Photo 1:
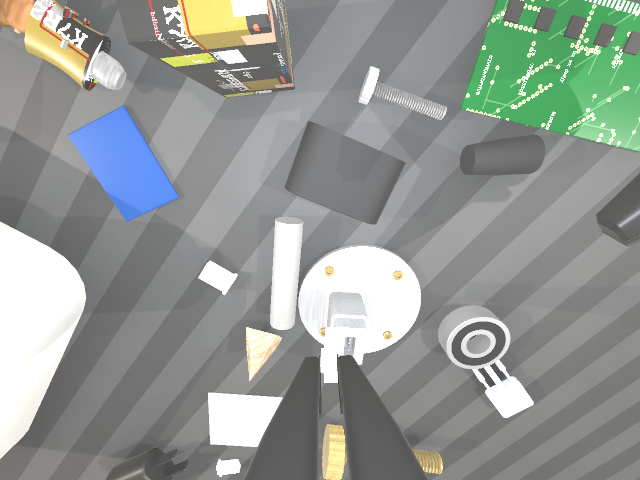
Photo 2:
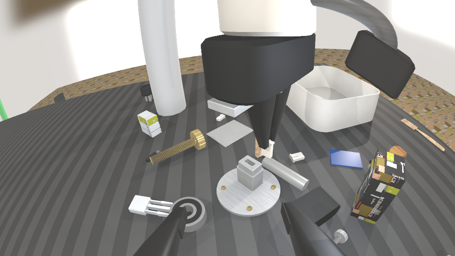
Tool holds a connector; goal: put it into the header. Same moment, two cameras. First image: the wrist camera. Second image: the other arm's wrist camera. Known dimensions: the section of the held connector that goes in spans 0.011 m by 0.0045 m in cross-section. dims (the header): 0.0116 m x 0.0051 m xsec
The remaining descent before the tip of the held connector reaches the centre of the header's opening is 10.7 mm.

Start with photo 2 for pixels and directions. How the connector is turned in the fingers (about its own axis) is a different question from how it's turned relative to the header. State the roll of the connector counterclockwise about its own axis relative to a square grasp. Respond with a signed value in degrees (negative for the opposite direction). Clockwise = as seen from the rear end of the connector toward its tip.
0
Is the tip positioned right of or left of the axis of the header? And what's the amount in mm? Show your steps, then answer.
Tip at (266, 155), header at (249, 162)
Gap along the axis ≈ 10.7 mm
Pushed straight in, it lands at (266, 163)
Its miss has a component of 16.3 px right
Scale that way ≈ 0.96 px/mm
Offset = 16.3 / 0.96 = 17.0 mm
Answer: 17.0 mm right
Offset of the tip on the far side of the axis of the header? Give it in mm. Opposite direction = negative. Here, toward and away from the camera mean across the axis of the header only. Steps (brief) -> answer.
Photo 2: tip at (266, 155), header at (249, 162)
Photo 1: tip at (331, 337), header at (349, 347)
Let g be the gap along the axis, d the offset away from photo 2's camera, and s the offset to the right in photo 2
s ≈ 17.0 mm
In photo 2 it looks 6.5 mm out along the axis: 0.73 g + 0.68 d - 0.04 s = 6.5
In photo 1 it looks -6.9 mm across the axis (right is positive): -0.89 d - 0.46 s = -6.9
Solving: g = 10.8 mm, d = -1.0 mm
Answer: -1.0
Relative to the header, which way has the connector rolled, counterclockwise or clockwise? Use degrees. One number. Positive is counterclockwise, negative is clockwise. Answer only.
6
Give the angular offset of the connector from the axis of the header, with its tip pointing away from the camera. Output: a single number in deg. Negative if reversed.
-4
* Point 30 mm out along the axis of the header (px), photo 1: (358, 402)
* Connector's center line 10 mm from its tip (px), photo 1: (330, 354)
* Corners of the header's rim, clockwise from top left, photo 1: (345, 336), (355, 337), (353, 357), (343, 356)
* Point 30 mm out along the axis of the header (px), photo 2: (249, 139)
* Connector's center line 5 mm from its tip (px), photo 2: (266, 151)
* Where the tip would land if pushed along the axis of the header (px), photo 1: (330, 321)
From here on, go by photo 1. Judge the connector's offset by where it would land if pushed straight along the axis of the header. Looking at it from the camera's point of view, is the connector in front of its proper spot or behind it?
front
